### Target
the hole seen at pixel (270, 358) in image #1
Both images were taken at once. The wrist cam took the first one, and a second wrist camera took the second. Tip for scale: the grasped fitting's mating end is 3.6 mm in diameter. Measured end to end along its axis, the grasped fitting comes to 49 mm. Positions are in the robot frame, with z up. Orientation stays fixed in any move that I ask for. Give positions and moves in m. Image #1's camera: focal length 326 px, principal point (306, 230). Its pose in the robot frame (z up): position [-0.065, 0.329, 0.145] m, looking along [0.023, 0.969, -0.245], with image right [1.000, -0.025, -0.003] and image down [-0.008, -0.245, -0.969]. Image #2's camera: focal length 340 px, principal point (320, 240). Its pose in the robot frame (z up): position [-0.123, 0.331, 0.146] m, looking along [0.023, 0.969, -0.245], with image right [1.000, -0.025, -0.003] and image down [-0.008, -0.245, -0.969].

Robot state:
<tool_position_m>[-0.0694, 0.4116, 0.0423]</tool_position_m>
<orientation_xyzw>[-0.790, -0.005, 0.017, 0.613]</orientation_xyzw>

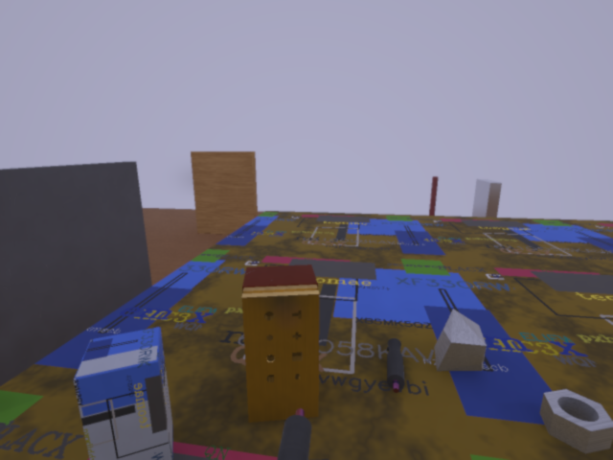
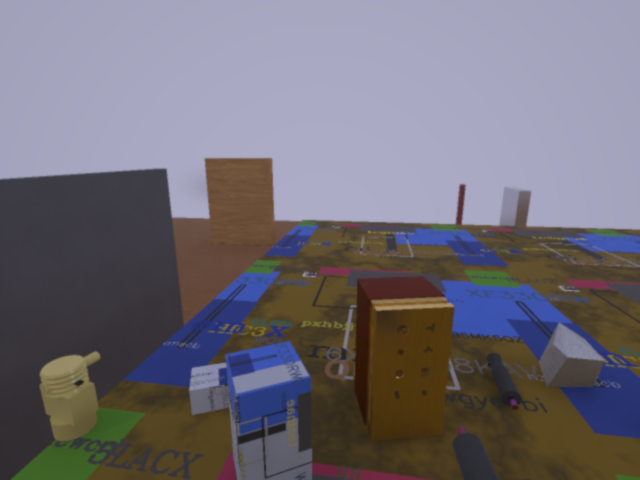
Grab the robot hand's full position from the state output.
[-0.0694, 0.4116, 0.0423]

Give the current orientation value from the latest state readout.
[-0.790, -0.005, 0.017, 0.613]

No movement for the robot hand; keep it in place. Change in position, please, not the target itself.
[0.0000, 0.0000, 0.0000]

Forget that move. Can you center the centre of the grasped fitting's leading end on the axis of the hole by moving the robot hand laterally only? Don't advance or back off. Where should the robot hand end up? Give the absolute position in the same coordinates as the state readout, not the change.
[-0.0816, 0.4107, 0.0416]
